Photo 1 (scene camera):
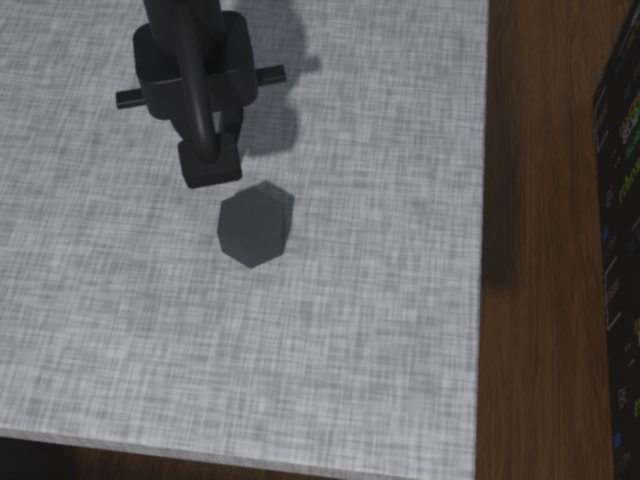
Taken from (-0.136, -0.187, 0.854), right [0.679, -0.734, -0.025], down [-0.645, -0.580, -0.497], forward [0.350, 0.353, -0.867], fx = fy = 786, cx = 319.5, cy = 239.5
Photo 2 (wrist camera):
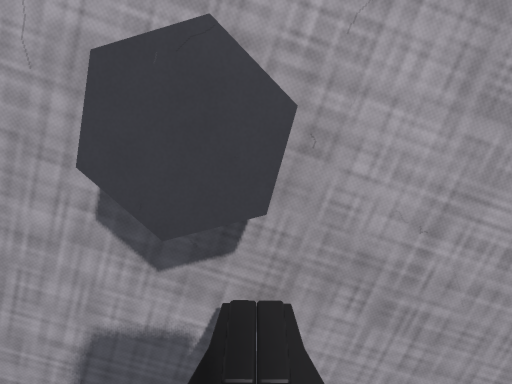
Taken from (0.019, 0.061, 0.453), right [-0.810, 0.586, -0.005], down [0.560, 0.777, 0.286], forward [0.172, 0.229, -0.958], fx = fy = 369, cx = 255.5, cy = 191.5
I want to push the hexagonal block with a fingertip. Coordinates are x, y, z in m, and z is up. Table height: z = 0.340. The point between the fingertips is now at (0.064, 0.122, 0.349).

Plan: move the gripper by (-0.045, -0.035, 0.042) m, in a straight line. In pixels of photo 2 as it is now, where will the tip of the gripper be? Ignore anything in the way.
(347, 205)

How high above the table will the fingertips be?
0.051 m

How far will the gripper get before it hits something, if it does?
All the way

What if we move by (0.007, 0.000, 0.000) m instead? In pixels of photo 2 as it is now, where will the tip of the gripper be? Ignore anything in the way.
(238, 332)
